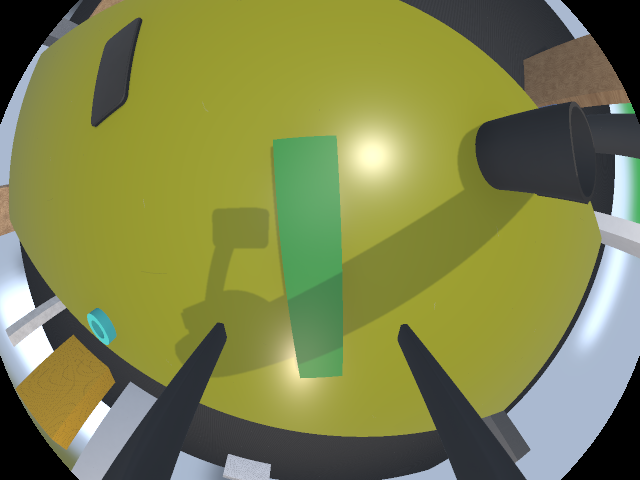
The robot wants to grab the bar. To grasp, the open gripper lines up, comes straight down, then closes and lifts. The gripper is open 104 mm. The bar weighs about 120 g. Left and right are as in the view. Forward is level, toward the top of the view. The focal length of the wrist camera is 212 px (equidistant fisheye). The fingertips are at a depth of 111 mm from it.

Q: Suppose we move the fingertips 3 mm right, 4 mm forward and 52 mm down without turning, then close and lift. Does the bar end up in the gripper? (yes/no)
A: yes

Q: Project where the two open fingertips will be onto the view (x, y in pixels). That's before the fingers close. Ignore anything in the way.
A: (250, 287) and (380, 288)

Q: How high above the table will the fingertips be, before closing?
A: 10 mm
